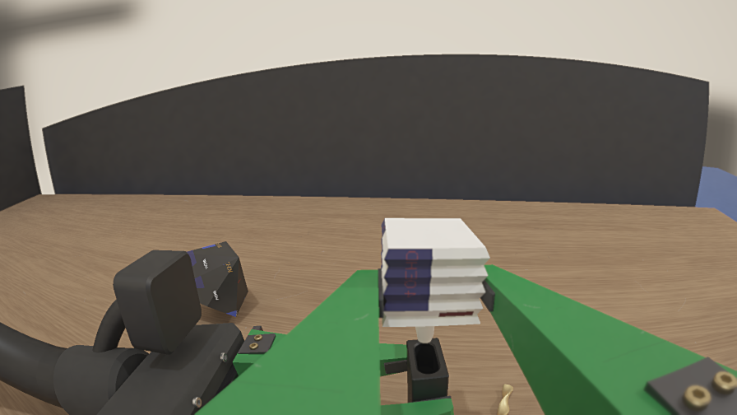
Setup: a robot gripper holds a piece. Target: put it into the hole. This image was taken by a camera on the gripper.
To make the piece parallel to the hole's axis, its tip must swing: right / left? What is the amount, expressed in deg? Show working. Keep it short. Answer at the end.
Tip at (422, 331)
30 mm back along its center line: (428, 257)
If it were straight, that would be at (421, 257)
The difference has a component of 6.5 px right
At about 2.94 px/mm, that's 6.5 / 2.94 = 2.2 mm
Its back end leans asin(2.2 / 30) = 4° that way, so its tip points left
So: right, 4 deg

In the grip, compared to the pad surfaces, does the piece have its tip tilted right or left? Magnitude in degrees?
left, 2 deg

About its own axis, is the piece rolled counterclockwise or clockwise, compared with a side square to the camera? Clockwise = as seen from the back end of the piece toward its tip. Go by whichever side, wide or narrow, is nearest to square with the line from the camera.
counterclockwise

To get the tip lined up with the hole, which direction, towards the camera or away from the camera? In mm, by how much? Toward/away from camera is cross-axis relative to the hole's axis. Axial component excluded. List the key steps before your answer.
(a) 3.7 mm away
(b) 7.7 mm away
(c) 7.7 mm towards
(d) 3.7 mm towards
Tip at (422, 331), hole at (426, 356)
Gap along the axis ≈ 15.2 mm
Pushed straight in, it lands at (422, 362)
Its miss has a component of 5.6 px towards the camera
Scale that way ≈ 1.52 px/mm
Offset = 5.6 / 1.52 = 3.7 mm
So: a

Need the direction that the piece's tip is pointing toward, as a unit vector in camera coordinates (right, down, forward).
[0.00, 0.97, 0.23]

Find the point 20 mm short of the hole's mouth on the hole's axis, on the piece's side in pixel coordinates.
(426, 315)

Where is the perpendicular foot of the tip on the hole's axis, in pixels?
(426, 325)
